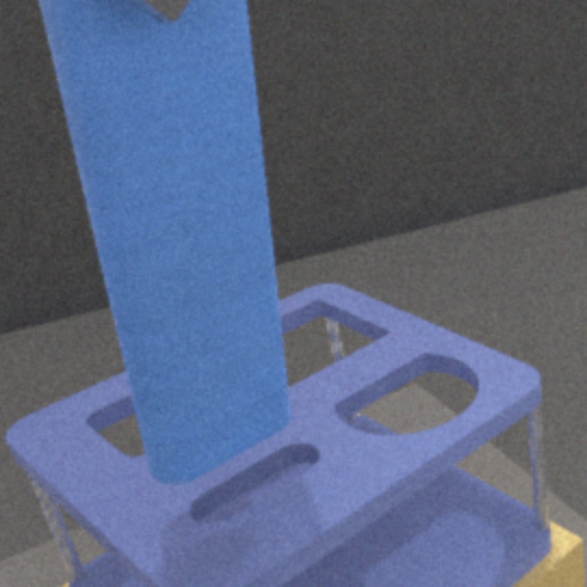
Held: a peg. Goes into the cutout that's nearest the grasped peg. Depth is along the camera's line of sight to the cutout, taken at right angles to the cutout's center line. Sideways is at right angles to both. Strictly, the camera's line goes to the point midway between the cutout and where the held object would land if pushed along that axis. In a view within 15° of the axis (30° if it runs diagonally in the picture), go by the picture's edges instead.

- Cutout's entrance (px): (257, 481)
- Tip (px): (222, 440)
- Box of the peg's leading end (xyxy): [150, 401, 289, 484]
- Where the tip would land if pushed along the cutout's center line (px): (237, 493)
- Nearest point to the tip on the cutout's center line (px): (243, 428)
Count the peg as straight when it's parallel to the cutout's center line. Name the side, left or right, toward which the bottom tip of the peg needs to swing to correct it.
right
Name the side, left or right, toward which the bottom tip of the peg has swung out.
left
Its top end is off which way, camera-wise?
Toward the camera.
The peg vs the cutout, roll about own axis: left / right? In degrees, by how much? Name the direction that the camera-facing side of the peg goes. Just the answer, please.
Right, 0.4 deg
